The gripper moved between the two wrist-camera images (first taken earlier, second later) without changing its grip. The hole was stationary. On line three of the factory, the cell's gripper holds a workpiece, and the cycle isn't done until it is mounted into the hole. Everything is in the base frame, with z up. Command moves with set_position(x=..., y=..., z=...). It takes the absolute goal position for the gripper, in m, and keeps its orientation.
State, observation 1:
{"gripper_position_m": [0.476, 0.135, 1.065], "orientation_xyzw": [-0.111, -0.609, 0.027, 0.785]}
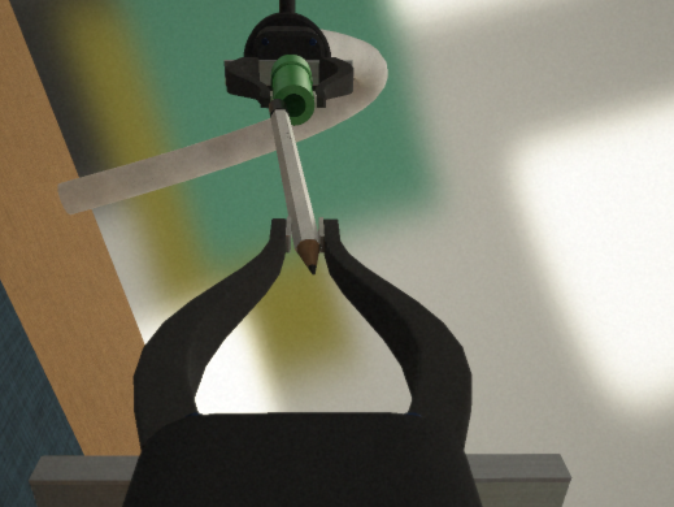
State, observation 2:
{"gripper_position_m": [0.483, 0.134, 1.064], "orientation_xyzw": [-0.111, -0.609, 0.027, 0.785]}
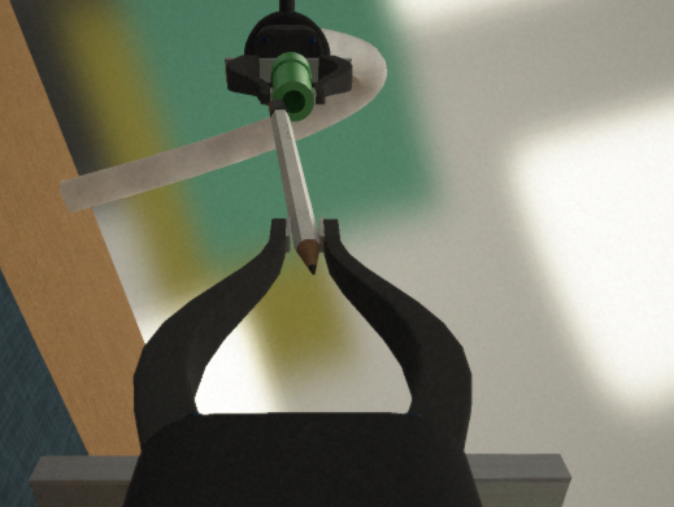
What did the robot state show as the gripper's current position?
[0.483, 0.134, 1.064]
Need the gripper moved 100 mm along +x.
set_position(x=0.583, y=0.134, z=1.064)
